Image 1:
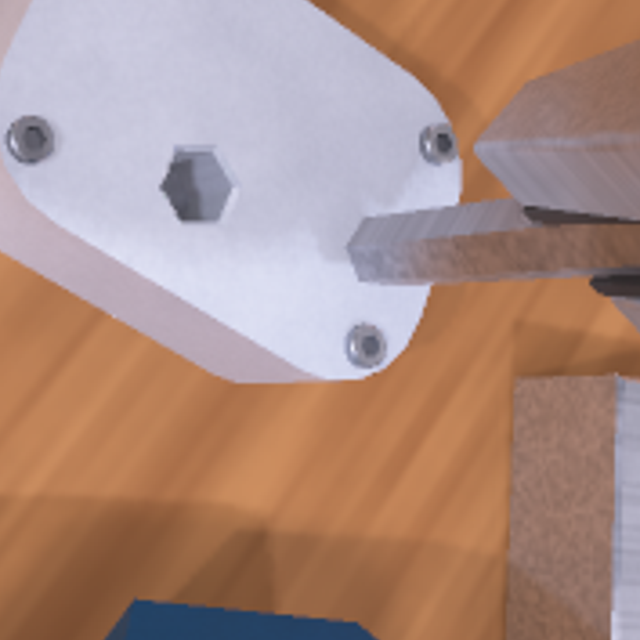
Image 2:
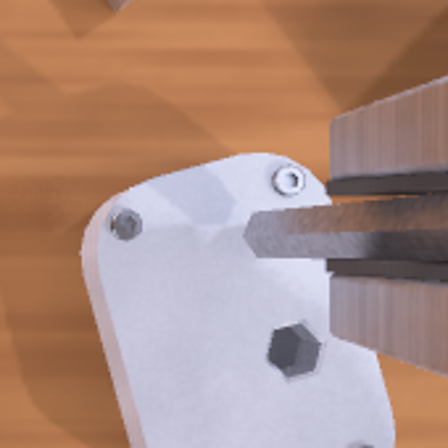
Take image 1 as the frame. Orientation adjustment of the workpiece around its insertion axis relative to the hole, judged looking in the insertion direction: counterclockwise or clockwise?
counterclockwise
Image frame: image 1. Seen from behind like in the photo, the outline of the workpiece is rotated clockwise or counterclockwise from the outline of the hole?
clockwise
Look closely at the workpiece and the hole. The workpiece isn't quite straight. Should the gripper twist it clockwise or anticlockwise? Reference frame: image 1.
anticlockwise
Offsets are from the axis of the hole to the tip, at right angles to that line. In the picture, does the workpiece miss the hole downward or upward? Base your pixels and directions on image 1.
It misses downward in the picture.
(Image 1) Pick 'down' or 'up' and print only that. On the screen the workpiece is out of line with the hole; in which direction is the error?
down
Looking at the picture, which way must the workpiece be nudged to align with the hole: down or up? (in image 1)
Up
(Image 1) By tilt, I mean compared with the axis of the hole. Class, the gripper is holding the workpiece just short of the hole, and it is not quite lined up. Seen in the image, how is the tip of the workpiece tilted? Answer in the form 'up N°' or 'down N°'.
up 2°
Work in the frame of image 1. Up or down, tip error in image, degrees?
Up 2°
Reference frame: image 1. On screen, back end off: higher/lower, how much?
Lower, 2°
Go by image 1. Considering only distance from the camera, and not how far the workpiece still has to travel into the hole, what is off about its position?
It is too far from the camera
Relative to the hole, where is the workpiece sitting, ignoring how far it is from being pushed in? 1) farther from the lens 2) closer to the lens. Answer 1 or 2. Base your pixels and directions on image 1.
1
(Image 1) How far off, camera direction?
14.3 mm too far from the camera.
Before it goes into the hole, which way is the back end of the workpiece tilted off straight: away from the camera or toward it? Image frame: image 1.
The back end is tilted 5° toward the camera.
